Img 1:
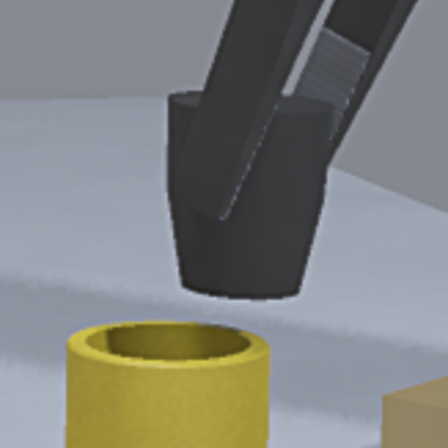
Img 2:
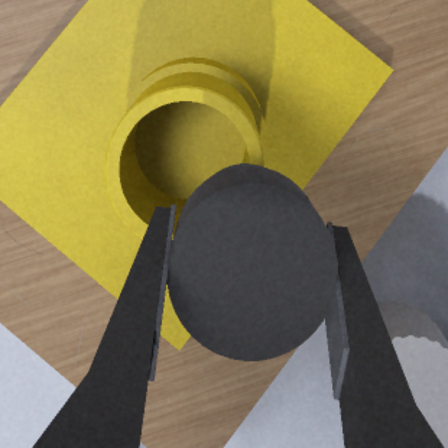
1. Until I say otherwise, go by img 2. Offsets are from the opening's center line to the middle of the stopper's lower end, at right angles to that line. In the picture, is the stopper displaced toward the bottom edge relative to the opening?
Yes

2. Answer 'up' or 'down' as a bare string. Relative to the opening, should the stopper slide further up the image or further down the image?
up

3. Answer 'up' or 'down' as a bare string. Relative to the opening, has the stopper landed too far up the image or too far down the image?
down

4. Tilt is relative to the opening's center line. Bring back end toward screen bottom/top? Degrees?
Toward screen top, 2°

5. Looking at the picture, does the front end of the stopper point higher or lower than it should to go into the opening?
higher

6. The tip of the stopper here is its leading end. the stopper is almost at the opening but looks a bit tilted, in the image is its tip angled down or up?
its tip is angled up.

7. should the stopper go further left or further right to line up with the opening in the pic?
further left

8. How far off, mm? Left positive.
-11.4 mm

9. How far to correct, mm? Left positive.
11.4 mm
